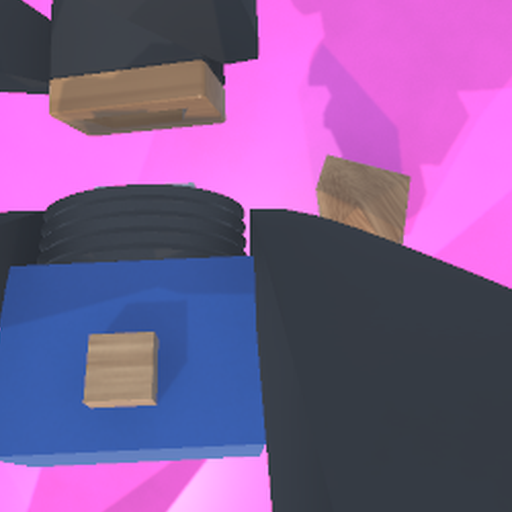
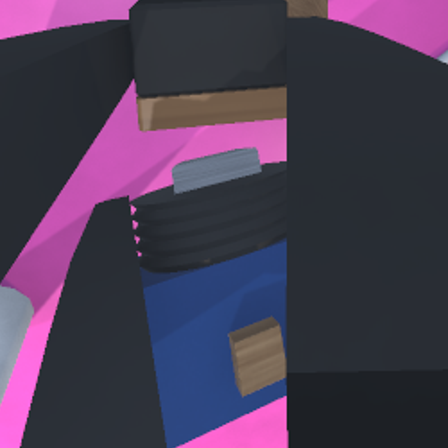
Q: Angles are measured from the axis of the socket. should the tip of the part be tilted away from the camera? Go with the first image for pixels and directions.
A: no

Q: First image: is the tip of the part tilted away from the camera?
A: yes

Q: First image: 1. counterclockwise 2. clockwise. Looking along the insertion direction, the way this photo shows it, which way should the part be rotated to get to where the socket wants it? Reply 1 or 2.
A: 1

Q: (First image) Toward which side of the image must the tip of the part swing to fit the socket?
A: Left

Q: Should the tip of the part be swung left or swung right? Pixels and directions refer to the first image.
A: It should be swung left.

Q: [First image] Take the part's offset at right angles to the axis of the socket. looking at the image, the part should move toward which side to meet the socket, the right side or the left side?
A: the left side

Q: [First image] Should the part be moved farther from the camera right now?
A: No

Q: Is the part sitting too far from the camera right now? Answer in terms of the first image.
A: Yes
